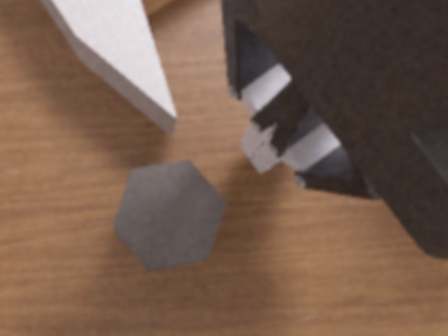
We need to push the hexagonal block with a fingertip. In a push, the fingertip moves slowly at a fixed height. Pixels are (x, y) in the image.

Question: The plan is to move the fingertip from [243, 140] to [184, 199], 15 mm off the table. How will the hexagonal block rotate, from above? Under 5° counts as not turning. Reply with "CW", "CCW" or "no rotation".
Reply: no rotation
